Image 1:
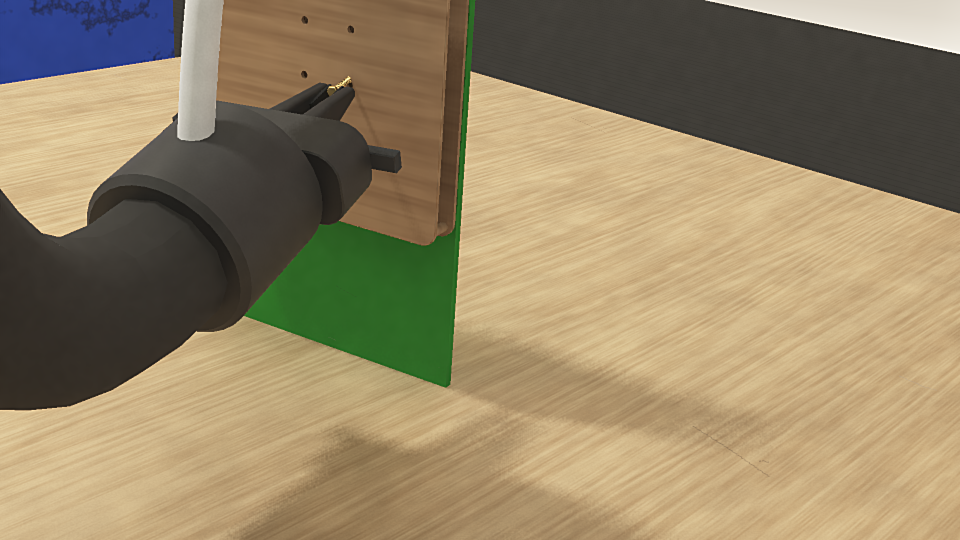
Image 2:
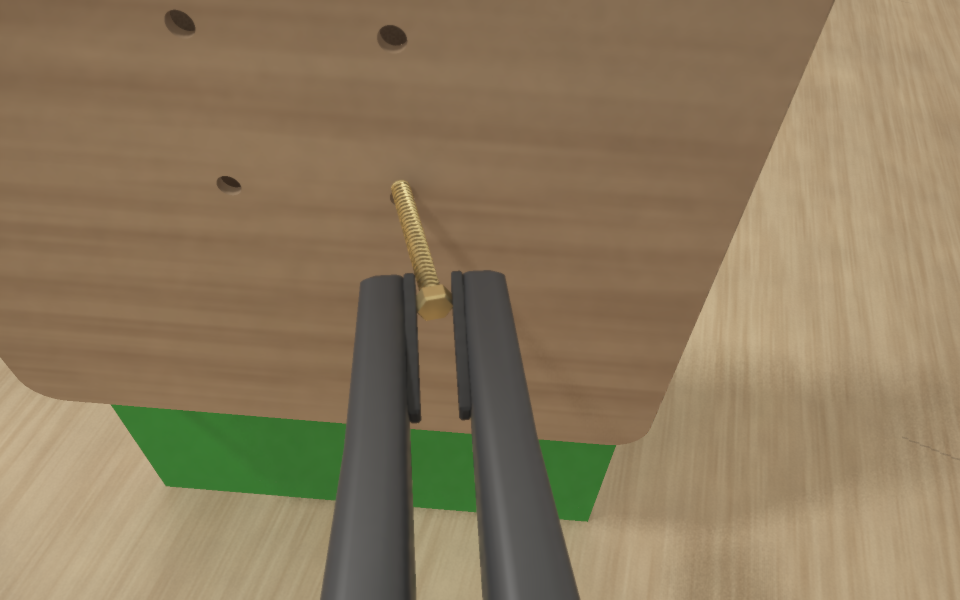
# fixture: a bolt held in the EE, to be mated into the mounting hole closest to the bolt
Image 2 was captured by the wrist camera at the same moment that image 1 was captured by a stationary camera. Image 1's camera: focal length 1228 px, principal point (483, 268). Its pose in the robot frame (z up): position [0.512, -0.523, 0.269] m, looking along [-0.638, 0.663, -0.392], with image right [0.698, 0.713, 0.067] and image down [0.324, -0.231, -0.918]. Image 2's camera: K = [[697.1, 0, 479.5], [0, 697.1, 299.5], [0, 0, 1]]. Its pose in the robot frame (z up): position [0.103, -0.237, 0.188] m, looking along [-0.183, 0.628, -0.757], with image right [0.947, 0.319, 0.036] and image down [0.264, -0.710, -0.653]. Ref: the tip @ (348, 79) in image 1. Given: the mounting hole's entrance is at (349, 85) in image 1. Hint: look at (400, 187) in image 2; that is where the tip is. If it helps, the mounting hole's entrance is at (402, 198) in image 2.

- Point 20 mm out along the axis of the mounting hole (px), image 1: (323, 93)
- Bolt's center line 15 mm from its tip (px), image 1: (338, 87)
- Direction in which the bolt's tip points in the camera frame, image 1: [0.21, -0.37, 0.91]
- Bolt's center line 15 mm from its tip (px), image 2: (420, 255)
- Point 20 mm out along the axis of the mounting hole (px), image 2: (381, 295)
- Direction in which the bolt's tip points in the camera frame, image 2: [-0.26, -0.74, 0.63]
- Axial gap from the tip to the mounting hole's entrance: 0.6 mm
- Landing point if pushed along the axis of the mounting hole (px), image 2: (400, 184)
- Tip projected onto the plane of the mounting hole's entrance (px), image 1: (349, 79)

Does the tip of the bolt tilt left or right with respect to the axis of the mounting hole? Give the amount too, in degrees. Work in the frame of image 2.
Left, 18.4°

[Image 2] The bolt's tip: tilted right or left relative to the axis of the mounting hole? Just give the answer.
Left

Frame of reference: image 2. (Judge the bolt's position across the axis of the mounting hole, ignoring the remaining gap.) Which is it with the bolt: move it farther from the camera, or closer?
Move it farther from the camera, 2.8 mm.

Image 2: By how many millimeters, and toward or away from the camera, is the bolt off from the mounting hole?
2.8 mm toward the camera.

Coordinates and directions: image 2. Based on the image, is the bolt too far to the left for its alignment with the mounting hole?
Yes

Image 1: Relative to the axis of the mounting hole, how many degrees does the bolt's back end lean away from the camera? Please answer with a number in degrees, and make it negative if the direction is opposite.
-17.4

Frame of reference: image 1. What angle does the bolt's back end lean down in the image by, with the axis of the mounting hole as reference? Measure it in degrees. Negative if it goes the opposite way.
7.4

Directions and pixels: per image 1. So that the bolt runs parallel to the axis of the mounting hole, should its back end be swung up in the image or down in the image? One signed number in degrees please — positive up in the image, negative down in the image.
7.4
